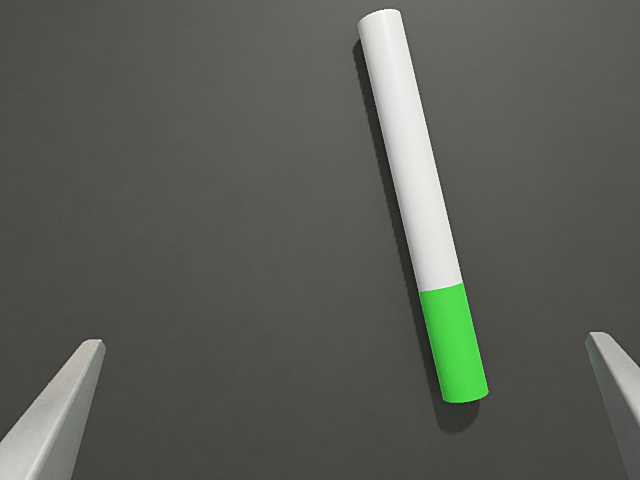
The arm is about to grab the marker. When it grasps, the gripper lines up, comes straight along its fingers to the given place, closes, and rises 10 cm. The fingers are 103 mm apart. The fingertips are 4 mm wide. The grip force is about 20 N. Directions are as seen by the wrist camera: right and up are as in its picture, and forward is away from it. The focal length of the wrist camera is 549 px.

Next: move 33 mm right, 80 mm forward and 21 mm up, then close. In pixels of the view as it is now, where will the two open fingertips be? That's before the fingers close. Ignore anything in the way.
(282, 244) and (570, 238)

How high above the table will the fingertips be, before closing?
10 mm

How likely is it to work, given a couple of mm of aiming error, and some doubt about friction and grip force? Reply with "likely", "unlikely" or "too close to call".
too close to call
